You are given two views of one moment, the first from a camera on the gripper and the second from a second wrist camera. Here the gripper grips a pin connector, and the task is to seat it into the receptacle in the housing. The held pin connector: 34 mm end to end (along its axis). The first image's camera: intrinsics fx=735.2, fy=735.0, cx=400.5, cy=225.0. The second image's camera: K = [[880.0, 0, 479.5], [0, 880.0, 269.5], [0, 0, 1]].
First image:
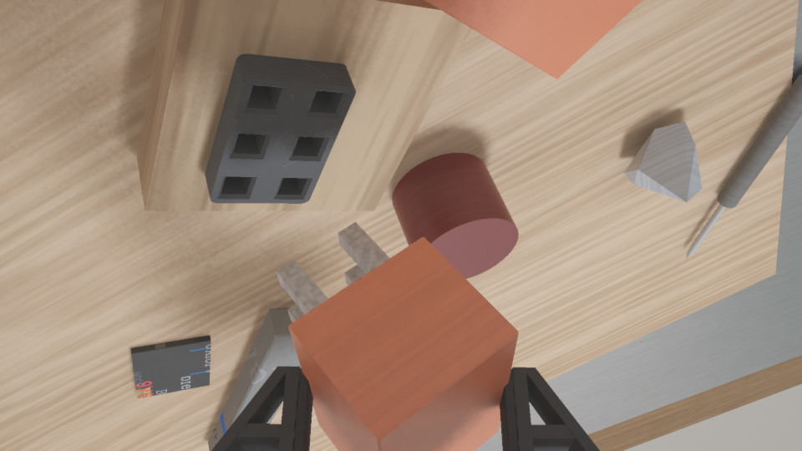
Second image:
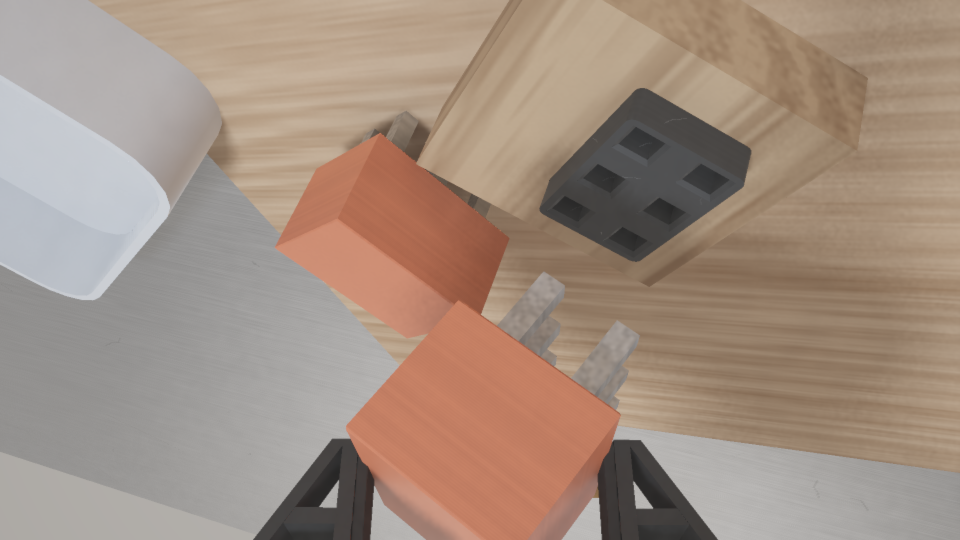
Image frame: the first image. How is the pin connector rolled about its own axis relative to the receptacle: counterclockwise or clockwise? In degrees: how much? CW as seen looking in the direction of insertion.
23.3° counterclockwise

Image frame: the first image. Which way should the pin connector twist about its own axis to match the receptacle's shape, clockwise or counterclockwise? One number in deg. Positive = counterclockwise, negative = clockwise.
-23.3

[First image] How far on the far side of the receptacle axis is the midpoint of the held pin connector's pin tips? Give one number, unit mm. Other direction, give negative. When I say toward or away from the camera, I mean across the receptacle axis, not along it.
4.5

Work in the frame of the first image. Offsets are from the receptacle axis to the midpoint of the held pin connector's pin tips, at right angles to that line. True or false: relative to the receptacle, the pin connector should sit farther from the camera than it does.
False

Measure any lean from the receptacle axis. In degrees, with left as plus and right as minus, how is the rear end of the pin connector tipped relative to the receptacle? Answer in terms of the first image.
-20.4°

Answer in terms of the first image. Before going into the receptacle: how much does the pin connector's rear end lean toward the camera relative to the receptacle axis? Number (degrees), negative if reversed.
1.3

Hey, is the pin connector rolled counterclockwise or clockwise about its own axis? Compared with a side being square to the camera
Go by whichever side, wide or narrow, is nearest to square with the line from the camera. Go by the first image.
Clockwise
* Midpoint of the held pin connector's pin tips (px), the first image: (326, 290)
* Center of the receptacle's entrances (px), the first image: (280, 148)
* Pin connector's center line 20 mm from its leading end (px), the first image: (394, 371)
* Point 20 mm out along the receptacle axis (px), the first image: (304, 228)
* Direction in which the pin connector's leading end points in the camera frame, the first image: [-0.62, -0.62, 0.49]
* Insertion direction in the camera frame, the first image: [-0.30, -0.78, 0.55]
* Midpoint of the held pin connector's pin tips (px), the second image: (583, 344)
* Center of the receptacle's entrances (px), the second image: (633, 198)
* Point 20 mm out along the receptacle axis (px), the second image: (604, 297)
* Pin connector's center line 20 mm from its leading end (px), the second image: (499, 449)
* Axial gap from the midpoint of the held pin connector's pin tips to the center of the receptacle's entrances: 31.2 mm
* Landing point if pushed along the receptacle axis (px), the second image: (632, 181)
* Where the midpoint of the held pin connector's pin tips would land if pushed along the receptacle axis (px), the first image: (287, 161)
